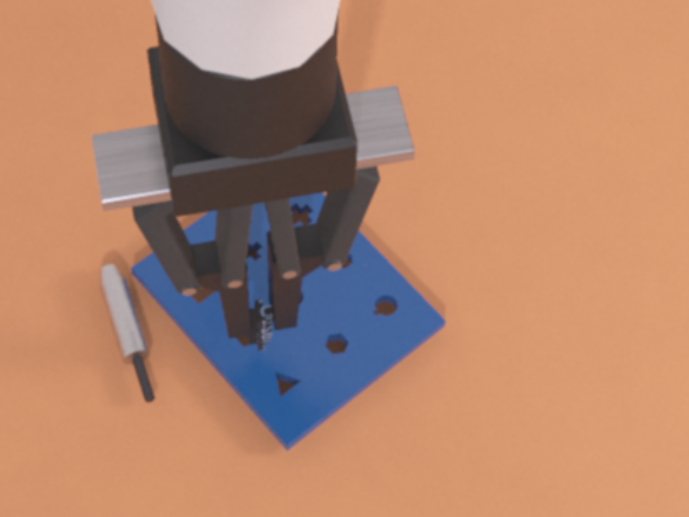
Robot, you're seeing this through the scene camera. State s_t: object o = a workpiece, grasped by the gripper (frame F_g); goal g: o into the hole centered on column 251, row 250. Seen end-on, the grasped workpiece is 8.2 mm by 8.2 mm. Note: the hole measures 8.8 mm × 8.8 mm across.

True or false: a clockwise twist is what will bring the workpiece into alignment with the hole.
False
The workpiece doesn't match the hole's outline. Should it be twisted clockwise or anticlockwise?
anticlockwise
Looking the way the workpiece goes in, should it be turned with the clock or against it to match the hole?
Against it
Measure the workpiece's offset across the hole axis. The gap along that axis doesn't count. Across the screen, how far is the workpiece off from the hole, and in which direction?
3.1 mm to the right
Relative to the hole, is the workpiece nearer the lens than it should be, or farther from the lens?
Nearer
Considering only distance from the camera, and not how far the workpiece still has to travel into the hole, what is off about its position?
It is too close to the camera
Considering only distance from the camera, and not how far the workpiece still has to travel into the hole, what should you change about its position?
Move it farther from the camera
